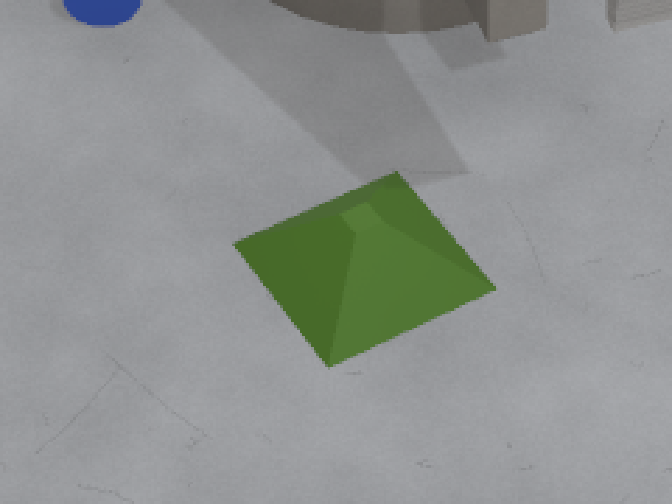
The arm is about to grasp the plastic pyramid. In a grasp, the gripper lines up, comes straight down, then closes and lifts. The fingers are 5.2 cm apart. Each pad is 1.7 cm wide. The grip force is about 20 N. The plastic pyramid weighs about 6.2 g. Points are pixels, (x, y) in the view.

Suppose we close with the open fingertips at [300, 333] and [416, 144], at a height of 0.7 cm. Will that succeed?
No.
